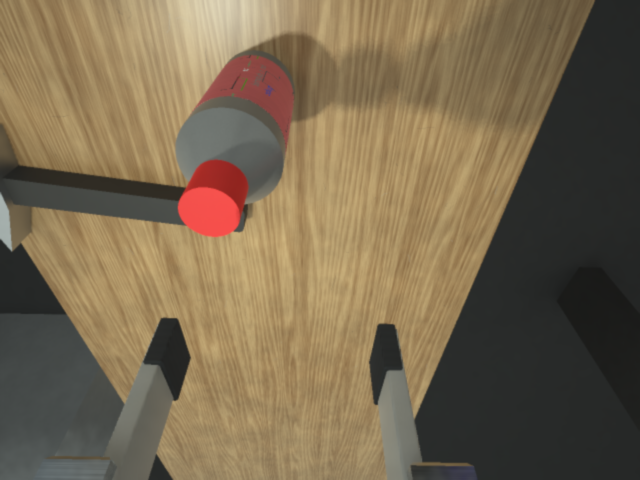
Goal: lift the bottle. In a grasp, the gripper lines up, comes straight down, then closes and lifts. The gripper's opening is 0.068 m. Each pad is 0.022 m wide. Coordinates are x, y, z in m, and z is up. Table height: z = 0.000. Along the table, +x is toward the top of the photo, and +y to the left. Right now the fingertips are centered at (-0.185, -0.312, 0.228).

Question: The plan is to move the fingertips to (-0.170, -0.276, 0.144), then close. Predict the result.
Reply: It's held firmly, and lifts cleanly.

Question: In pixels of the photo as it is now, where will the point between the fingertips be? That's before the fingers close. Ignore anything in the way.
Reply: (221, 182)
